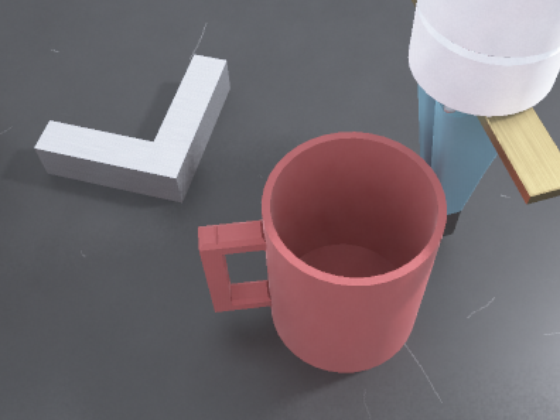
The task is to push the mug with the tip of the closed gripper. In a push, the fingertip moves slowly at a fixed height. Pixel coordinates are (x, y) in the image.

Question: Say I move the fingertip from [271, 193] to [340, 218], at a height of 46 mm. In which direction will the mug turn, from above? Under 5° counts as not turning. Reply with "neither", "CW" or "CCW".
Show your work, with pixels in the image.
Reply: In the image, it goes mostly right.
The center of mass is at [334, 268]. Projected to the push's height, it's at [334, 262].
The push's line passes above the center of mass.
Pushing right, above the center of mass, turns it clockwise.
Answer: CW
